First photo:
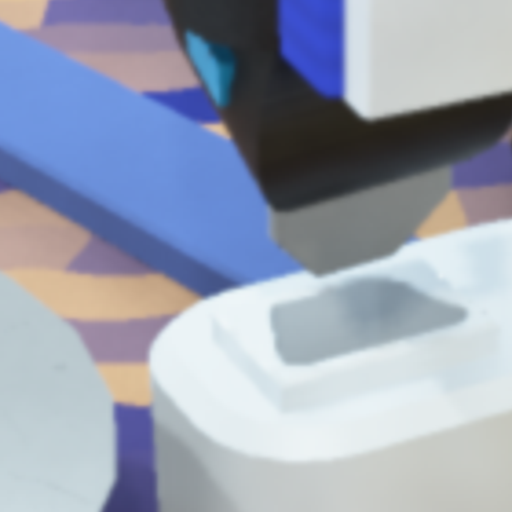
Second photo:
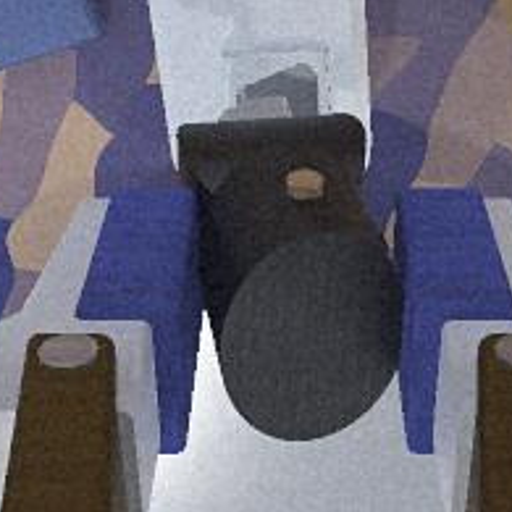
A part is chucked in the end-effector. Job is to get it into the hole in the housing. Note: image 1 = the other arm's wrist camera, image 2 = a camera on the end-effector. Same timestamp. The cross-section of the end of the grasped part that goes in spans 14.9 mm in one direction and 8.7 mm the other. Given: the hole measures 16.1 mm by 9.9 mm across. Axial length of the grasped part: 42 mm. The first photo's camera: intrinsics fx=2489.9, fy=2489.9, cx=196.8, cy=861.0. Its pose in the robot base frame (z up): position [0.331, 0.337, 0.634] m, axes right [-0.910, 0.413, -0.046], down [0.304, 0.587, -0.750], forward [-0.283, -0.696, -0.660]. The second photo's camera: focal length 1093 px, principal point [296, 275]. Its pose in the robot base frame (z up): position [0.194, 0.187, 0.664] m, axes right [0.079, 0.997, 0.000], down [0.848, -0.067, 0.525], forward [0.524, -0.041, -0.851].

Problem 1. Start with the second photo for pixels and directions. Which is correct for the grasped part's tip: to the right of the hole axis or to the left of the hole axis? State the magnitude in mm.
left, 5 mm
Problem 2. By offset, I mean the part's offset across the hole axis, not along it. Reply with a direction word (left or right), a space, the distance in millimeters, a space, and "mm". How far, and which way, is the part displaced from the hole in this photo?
left 5 mm
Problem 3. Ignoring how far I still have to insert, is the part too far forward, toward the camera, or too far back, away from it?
It's too far forward.
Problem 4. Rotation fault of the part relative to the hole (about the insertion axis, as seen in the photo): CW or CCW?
CW
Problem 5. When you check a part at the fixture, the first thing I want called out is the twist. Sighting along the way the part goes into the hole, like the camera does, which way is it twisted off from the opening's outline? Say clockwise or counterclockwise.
clockwise
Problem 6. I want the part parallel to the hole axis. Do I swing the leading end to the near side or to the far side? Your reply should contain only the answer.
far side
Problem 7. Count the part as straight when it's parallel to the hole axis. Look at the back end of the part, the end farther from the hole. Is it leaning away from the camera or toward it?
Away
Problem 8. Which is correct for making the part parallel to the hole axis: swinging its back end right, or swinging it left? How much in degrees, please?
left, 13°
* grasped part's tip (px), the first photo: [347, 251]
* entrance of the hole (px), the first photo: [354, 315]
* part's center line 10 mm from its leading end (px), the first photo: [344, 150]
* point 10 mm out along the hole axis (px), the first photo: [353, 198]
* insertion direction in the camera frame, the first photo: [0.05, 0.75, 0.66]
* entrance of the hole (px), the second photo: [280, 126]
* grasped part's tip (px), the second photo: [239, 125]
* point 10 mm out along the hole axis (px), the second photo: [279, 161]
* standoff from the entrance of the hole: 3 mm
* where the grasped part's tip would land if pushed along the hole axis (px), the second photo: [240, 116]
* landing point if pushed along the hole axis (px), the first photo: [347, 284]
